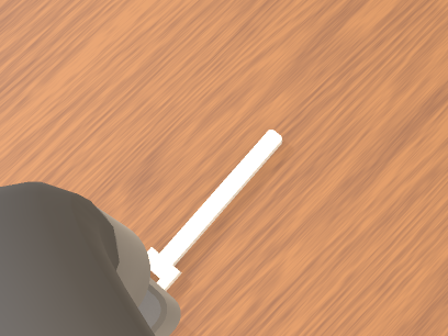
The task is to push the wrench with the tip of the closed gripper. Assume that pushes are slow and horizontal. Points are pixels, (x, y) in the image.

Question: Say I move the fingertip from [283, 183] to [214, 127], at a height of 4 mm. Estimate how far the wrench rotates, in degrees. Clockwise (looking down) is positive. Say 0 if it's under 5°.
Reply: -30
